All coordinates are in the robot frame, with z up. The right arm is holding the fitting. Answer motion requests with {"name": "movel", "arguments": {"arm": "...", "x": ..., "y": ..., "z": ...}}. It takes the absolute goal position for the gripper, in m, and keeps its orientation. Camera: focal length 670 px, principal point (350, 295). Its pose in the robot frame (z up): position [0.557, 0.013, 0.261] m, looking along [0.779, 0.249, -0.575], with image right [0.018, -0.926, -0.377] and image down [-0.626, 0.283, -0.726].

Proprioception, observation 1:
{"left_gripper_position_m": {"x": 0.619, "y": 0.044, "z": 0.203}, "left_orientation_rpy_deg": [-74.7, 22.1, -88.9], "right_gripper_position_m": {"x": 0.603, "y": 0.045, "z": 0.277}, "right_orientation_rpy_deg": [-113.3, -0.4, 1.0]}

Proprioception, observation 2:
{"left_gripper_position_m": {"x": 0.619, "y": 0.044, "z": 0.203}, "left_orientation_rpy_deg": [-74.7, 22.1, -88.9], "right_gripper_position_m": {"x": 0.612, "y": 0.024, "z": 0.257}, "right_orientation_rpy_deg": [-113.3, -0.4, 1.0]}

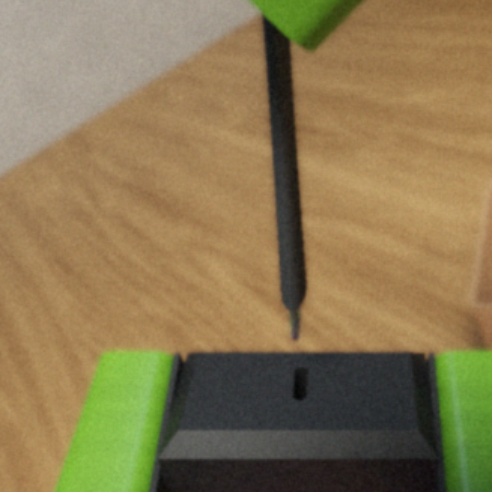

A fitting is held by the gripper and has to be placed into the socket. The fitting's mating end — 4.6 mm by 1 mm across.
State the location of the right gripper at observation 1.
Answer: {"x": 0.603, "y": 0.045, "z": 0.277}

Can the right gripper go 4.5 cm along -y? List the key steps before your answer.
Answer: Now at {"x": 0.612, "y": 0.024, "z": 0.257}
Move by {"x": 0.000, "y": -0.045, "z": 0.000}
x: 0.612 + 0.000 = 0.612
y: 0.024 - 0.045 = -0.021
z: 0.257 + 0.000 = 0.257
=> {"name": "movel", "arguments": {"arm": "right", "x": 0.612, "y": -0.021, "z": 0.257}}
